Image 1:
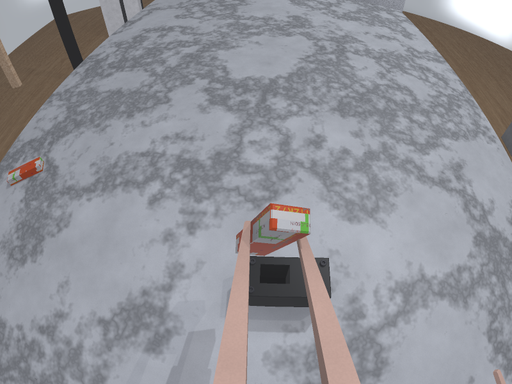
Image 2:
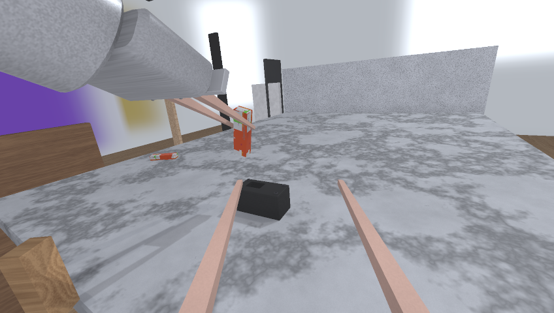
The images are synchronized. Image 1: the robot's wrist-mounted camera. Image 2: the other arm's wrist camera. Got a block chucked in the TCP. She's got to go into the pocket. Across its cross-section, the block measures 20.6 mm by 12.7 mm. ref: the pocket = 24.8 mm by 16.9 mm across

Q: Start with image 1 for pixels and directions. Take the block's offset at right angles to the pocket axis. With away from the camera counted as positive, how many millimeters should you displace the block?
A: -3.6 mm
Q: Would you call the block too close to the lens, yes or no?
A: No
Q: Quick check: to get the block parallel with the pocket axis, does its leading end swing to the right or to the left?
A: right
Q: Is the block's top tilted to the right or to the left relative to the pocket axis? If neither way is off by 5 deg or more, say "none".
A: right
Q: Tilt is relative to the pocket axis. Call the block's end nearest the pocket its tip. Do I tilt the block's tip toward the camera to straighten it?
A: Yes.
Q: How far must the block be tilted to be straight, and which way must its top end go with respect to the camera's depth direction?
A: 12 degrees, top end away from the camera
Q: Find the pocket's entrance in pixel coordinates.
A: (275, 273)
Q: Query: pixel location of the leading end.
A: (250, 245)
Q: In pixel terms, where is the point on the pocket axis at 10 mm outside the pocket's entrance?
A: (275, 269)
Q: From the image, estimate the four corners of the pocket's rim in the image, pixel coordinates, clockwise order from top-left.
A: (260, 263), (289, 264), (289, 283), (259, 283)
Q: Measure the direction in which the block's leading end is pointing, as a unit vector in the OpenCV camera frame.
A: [-0.29, 0.36, 0.89]
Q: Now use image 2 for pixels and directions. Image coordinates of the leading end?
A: (242, 153)
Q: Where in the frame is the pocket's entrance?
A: (255, 184)
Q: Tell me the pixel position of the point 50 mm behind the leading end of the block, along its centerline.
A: (242, 123)
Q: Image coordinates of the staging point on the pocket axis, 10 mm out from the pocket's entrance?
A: (254, 178)
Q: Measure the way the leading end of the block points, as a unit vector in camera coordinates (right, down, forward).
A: [-0.11, 0.79, 0.60]
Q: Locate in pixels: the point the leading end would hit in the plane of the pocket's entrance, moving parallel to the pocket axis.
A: (245, 181)
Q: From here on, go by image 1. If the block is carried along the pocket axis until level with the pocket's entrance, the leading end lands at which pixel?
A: (251, 268)
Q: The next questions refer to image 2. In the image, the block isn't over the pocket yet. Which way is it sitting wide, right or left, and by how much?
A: Left, 13.6 mm
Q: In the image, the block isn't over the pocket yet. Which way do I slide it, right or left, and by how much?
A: Right, 13.6 mm
